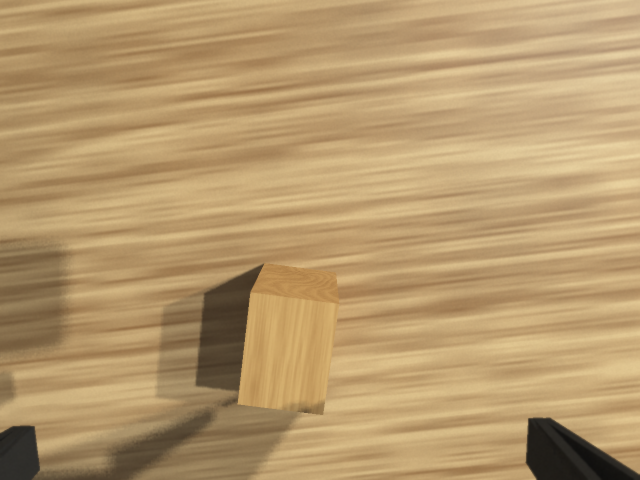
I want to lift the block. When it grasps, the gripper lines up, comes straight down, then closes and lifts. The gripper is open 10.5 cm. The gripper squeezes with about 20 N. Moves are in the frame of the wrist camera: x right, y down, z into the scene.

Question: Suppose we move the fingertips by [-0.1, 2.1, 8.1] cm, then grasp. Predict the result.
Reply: The fingers miss it, and close on air.
